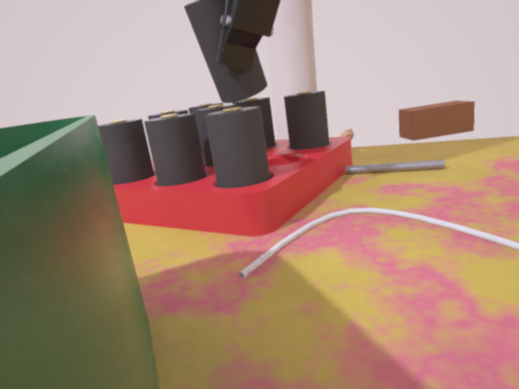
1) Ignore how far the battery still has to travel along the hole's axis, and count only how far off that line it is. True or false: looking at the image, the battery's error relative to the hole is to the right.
False
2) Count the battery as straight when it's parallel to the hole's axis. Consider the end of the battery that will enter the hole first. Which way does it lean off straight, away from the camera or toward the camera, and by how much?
Away from the camera, 14°
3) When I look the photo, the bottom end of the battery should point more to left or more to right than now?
left
